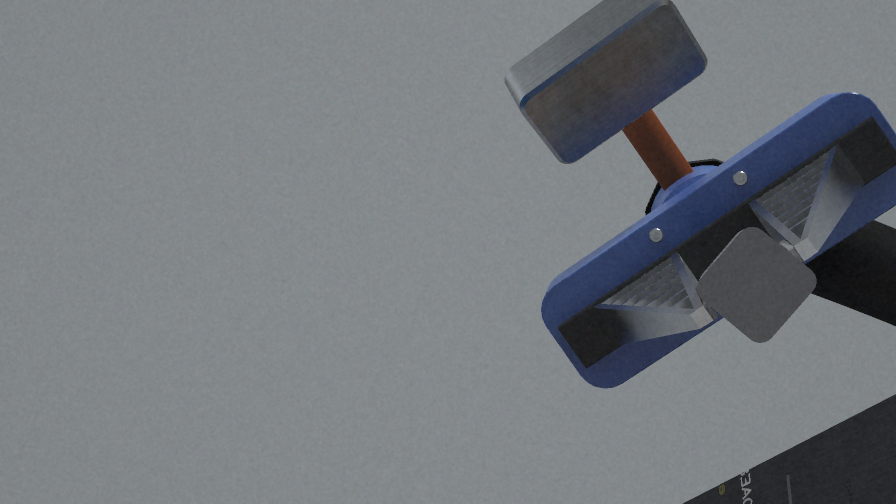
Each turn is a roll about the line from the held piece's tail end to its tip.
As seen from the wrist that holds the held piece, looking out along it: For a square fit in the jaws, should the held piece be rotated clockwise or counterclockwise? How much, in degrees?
15.9 degrees counterclockwise
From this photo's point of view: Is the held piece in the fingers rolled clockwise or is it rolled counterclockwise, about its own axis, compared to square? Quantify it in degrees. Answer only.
15.9 degrees counterclockwise
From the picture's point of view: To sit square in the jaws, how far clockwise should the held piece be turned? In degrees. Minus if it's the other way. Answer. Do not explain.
15.9
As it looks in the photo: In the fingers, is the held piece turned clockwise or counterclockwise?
counterclockwise
